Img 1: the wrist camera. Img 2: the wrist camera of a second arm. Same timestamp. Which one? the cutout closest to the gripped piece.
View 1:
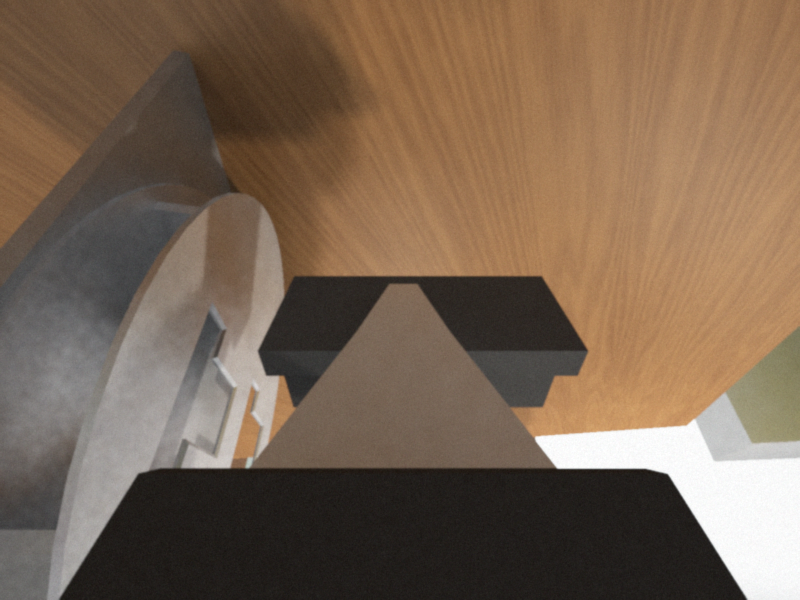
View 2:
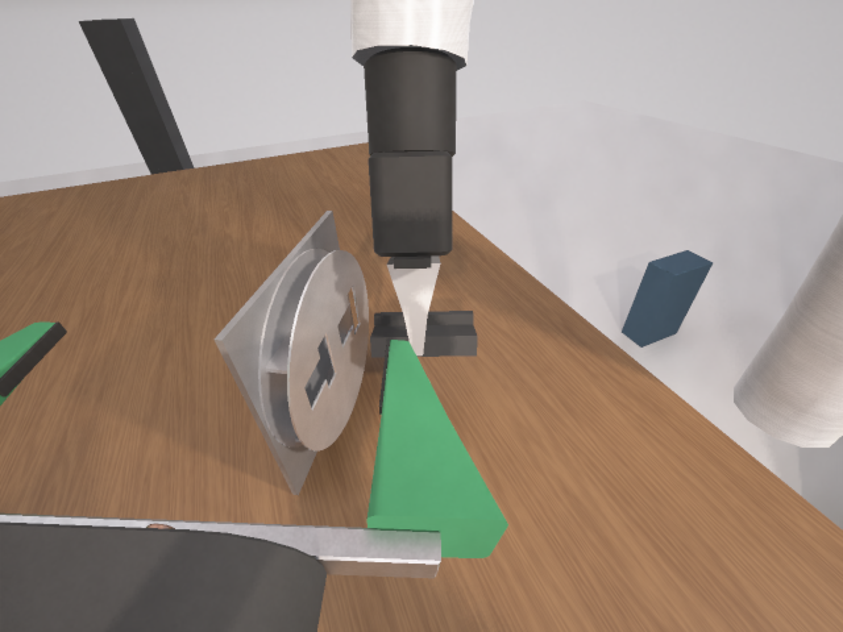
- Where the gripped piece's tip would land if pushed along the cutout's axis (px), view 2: (352, 337)
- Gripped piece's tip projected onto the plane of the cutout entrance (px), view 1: (228, 346)
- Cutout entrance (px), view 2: (349, 320)
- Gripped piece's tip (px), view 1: (290, 351)
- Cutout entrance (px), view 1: (209, 402)
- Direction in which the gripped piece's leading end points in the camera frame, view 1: [-1.00, 0.00, 0.00]
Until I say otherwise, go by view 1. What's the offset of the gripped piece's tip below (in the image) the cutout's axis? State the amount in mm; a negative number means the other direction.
-16
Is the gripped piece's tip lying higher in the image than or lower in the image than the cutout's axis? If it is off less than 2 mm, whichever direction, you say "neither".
Higher
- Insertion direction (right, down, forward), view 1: [-0.98, -0.10, -0.15]
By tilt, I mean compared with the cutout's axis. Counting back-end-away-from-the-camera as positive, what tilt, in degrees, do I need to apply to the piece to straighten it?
9.6 degrees
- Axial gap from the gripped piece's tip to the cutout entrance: 19 mm
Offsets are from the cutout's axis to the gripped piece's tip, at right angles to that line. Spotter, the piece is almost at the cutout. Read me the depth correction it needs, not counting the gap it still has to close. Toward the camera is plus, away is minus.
+6 mm
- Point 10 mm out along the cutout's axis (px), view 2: (361, 321)
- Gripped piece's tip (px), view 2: (373, 339)
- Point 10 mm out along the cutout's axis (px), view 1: (247, 404)
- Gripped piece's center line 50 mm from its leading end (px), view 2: (435, 338)
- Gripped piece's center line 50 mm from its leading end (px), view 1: (447, 351)
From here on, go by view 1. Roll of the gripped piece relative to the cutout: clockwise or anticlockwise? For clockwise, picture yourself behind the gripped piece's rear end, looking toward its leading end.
Clockwise
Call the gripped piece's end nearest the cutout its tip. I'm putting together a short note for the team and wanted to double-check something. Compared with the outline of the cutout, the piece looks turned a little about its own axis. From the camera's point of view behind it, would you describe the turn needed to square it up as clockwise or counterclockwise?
Counterclockwise
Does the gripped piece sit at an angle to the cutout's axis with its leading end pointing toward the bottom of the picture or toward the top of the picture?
Down
